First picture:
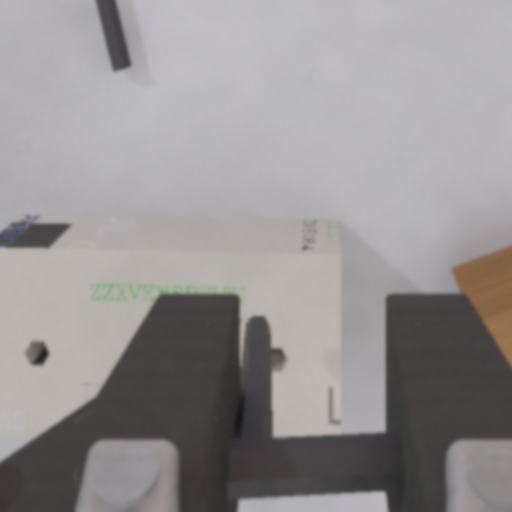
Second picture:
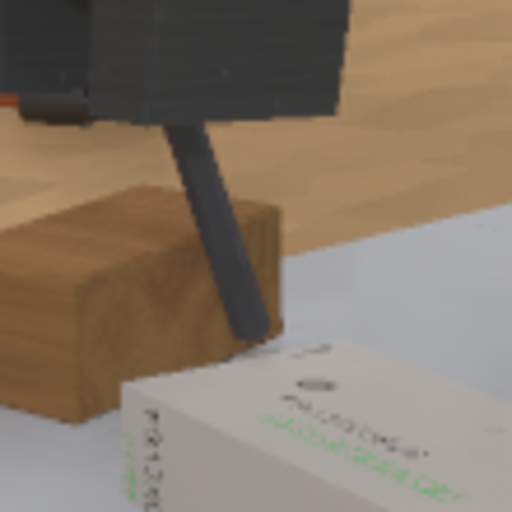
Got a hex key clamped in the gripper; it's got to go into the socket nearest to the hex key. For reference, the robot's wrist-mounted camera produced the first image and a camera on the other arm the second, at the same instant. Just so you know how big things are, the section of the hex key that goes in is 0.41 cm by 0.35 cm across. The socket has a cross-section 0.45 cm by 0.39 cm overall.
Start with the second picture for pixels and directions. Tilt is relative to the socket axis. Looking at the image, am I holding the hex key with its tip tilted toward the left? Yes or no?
No
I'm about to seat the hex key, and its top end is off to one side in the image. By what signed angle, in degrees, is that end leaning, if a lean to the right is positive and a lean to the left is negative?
-16.6°
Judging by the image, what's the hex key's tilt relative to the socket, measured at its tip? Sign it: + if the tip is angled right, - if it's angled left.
16.6°
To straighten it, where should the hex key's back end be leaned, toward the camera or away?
It should be leaned away from the camera.
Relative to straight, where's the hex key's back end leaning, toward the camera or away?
It's leaning toward the camera.
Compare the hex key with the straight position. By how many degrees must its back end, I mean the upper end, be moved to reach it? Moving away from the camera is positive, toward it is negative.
+5.3°
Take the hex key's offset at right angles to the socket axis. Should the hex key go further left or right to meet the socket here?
right
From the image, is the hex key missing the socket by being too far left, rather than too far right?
Yes
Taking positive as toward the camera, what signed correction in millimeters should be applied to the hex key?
-7.6 mm
